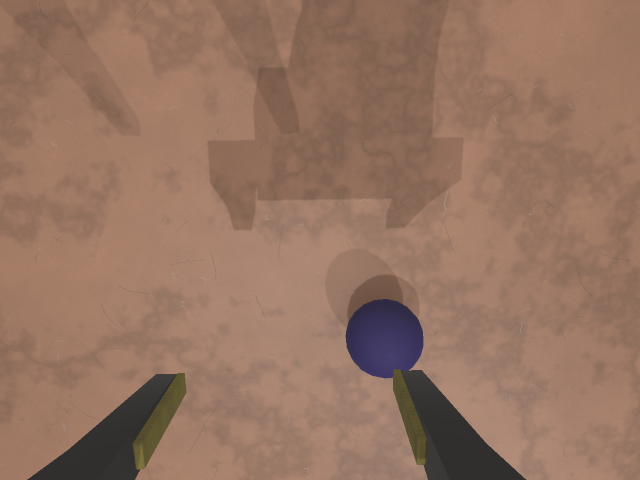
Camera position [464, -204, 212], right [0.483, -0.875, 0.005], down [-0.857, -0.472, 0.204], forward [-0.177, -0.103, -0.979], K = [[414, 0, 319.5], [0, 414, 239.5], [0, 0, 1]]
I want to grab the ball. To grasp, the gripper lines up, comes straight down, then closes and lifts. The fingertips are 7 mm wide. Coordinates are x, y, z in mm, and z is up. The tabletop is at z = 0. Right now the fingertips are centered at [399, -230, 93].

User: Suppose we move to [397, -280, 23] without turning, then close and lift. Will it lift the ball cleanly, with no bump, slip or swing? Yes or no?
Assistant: Yes

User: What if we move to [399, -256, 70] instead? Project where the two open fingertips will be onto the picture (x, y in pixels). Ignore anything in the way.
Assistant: [266, 378] and [439, 375]

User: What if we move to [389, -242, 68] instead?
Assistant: [224, 380] and [394, 377]
